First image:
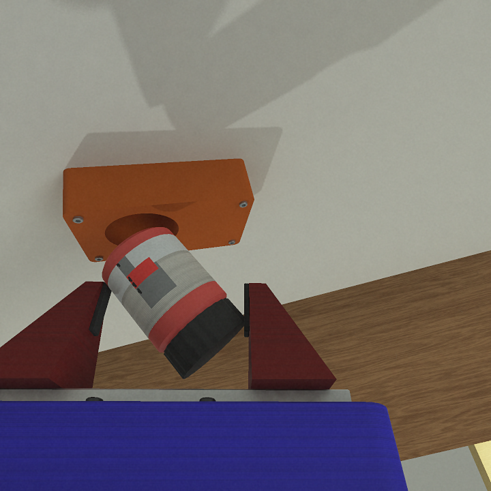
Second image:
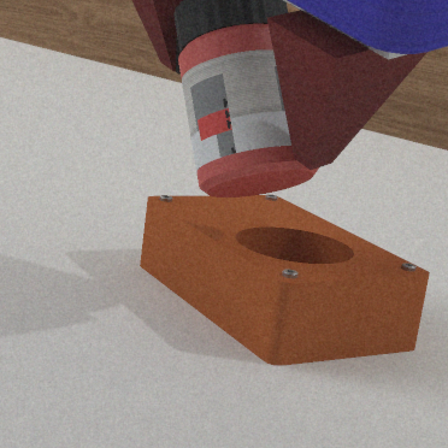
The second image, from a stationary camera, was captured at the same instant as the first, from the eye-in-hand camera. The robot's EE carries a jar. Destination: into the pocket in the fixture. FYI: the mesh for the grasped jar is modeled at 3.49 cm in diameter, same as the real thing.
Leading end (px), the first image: (136, 253)
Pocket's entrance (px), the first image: (143, 232)
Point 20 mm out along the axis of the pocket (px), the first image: (146, 268)
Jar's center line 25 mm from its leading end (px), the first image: (171, 294)
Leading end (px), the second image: (260, 184)
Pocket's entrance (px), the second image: (294, 244)
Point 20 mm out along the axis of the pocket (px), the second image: (304, 180)
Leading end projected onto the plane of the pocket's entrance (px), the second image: (251, 249)
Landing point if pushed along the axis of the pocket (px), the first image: (133, 215)

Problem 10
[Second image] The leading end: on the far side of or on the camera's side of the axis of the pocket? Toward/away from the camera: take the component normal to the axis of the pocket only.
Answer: Camera's side

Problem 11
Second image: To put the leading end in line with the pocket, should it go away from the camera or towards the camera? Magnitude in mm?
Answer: 12.1 mm away

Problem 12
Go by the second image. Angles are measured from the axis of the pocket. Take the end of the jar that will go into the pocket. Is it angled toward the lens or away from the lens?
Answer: Toward the lens

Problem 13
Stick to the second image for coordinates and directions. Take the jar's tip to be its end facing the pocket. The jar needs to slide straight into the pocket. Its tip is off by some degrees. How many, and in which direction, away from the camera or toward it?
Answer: 24 degrees, toward the camera.

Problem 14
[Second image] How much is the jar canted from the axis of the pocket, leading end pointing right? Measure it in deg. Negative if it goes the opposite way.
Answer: 18

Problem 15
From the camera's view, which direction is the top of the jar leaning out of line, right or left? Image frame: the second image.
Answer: Left

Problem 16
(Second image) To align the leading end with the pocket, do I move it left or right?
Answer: Right

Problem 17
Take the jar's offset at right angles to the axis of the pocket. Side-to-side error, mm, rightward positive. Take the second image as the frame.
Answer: -12.5 mm

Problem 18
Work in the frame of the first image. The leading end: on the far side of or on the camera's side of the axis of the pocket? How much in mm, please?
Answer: 17.0 mm to the camera's side

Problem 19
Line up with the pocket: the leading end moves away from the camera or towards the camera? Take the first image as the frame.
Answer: Away
